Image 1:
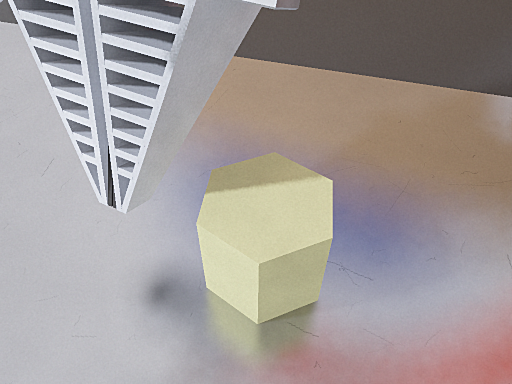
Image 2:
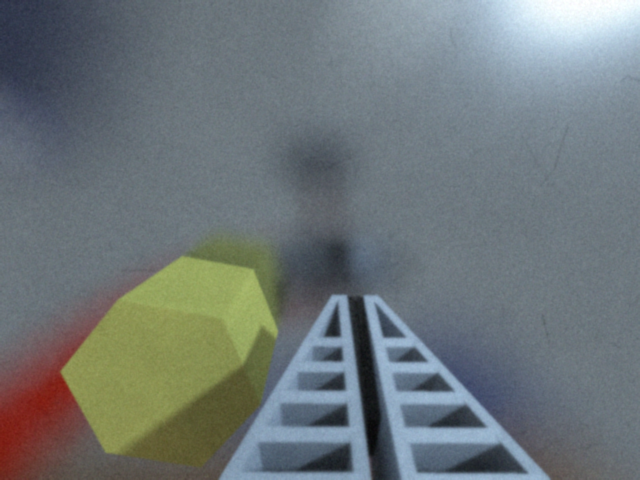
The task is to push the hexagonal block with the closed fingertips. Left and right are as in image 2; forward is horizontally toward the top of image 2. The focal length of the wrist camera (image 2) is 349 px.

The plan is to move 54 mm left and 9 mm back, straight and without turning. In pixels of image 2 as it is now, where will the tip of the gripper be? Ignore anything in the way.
(155, 345)

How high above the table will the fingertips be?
34 mm

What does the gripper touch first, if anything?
The hexagonal block

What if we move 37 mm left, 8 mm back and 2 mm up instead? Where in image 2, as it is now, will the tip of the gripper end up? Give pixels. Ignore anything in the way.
(214, 343)

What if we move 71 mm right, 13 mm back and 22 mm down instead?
(555, 322)
